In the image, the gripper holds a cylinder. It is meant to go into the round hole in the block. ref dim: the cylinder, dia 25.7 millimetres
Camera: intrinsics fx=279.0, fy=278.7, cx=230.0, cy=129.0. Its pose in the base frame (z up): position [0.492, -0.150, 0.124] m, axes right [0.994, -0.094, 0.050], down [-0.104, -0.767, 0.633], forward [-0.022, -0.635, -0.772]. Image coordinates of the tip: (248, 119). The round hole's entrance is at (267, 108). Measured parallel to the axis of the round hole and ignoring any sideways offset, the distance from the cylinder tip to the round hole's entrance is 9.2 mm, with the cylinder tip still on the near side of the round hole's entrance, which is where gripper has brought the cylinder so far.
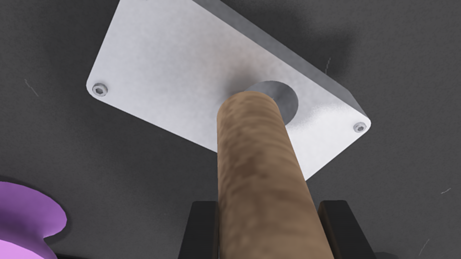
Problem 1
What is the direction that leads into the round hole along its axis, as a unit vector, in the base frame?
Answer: [0.00, 0.00, -1.00]
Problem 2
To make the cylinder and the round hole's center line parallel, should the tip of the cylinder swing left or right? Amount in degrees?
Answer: right, 1.0°
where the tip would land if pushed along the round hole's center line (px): (246, 106)
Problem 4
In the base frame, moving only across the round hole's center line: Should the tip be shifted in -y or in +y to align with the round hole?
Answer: -y
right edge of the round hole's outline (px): (298, 101)
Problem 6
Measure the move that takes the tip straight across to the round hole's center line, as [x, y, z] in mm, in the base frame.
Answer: [9.1, -2.3, 0.0]
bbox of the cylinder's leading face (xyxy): [216, 91, 279, 143]
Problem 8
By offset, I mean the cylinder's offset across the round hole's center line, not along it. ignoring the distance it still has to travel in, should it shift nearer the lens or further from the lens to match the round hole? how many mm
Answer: further from the lens, 3.5 mm
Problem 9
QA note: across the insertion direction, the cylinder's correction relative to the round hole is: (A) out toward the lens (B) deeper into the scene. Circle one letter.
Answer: B
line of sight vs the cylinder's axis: 34.0°
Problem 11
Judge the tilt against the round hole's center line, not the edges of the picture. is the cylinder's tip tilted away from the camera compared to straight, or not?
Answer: yes
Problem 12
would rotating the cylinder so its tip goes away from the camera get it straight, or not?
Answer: no
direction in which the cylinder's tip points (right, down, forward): [-0.05, -0.58, 0.81]
